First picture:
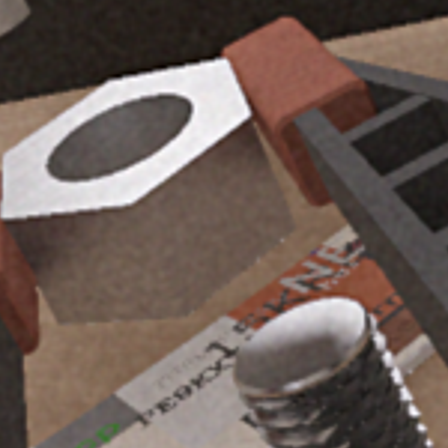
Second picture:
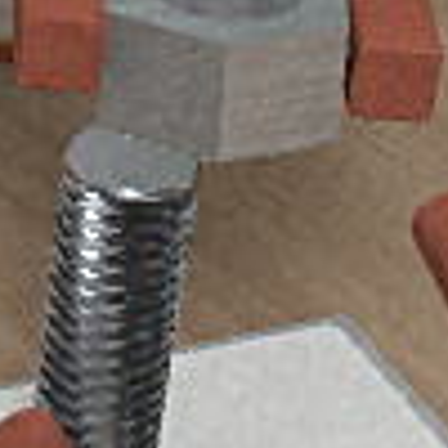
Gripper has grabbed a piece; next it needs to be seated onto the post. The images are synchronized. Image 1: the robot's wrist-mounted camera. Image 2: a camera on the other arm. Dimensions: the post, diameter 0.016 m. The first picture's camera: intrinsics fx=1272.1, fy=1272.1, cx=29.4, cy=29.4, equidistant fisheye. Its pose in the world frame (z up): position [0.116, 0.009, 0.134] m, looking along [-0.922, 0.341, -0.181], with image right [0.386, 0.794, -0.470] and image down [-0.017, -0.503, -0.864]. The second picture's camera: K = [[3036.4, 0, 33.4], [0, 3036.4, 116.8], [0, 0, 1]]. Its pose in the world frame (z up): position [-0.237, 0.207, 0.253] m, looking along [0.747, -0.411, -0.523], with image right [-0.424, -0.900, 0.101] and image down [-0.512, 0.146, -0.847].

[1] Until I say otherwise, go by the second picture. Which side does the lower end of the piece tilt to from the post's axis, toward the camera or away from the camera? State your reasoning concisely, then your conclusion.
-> Lower end at (216, 106)
10 mm back along its center line: (223, 21)
If it were straight, that would be at (229, 26)
The difference has a component of 5.0 px away from the camera
At about 4.58 px/mm, that's 5.0 / 4.58 = 1.1 mm
Its top leans asin(1.1 / 10) = 6° that way, so its lower end points toward the camera
Answer: toward
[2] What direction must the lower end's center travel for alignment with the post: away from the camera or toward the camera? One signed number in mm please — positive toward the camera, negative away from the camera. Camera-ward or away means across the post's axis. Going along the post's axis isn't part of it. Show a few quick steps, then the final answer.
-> The second picture: lower end at (216, 106), post at (133, 156)
The first picture: lower end at (170, 244), post at (298, 342)
Let g be the gap along the axis, d the offset away from the second picture's camera, and s the offset to the right in the second picture
s ≈ 8.3 mm
In the second picture it looks 6.7 mm out along the axis: 0.85 g + 0.53 d - 0.01 s = 6.7
In the first picture it looks 15.2 mm out along the axis: 0.88 g - 0.47 d + 0.06 s = 15.2
Solving: g = 12.7 mm, d = -7.5 mm
Answer: -7.5
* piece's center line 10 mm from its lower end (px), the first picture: (133, 165)
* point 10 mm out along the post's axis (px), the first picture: (258, 263)
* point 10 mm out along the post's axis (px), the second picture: (144, 81)
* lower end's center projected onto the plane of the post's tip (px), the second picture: (201, 203)
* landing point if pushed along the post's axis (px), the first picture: (221, 339)
